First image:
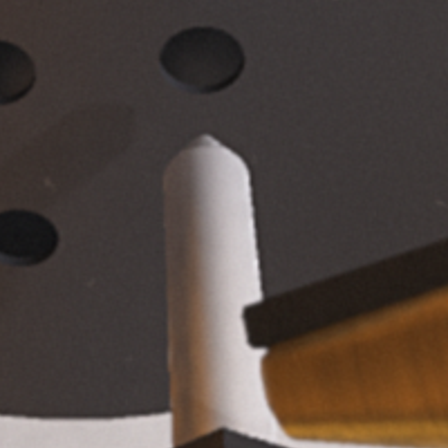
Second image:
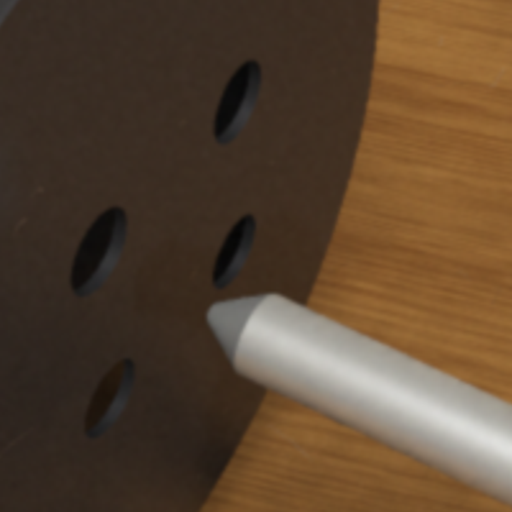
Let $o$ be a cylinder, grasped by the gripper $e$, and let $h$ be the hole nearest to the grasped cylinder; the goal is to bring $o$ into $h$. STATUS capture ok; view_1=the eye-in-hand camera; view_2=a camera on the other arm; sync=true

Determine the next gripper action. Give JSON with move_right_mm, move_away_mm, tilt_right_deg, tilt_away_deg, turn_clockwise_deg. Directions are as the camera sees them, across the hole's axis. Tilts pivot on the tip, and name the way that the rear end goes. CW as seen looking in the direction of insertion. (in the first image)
{"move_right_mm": 0.5, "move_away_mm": 0.5, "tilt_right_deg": 0, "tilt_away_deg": 0, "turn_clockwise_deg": 0}
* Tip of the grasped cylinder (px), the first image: [203, 142]
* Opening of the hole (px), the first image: [201, 60]
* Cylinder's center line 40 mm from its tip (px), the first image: [221, 408]
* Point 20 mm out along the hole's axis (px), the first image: [208, 160]
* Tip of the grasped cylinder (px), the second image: [212, 312]
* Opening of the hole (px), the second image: [99, 252]
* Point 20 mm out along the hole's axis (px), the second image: [234, 316]
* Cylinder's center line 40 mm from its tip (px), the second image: [502, 451]
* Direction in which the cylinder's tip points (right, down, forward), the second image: [-0.87, -0.41, 0.28]
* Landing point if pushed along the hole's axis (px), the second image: [97, 257]
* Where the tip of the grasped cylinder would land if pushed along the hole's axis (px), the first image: [197, 58]

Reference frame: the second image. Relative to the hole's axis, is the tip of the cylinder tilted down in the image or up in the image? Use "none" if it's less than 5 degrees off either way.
none
